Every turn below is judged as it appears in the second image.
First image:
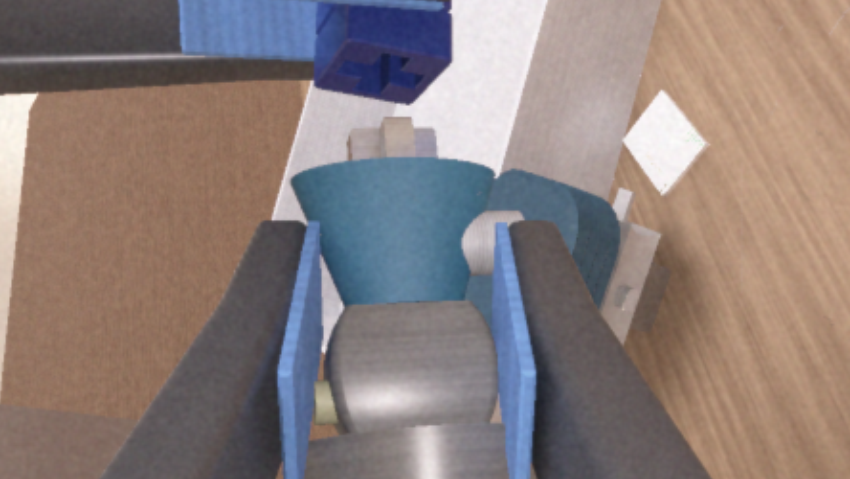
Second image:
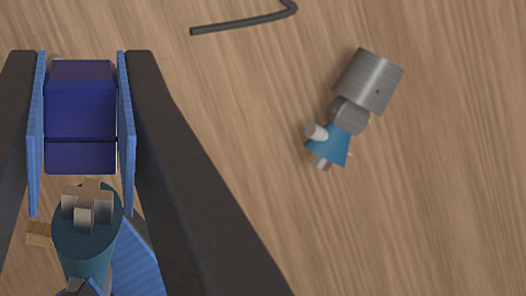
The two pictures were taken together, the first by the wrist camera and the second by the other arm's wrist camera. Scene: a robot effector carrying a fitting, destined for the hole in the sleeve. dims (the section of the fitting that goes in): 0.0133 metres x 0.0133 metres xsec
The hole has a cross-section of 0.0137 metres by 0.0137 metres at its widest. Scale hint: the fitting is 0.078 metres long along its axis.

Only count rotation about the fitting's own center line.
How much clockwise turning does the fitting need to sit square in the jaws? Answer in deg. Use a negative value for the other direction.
10.3

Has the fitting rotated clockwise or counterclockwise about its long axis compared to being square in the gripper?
Counterclockwise
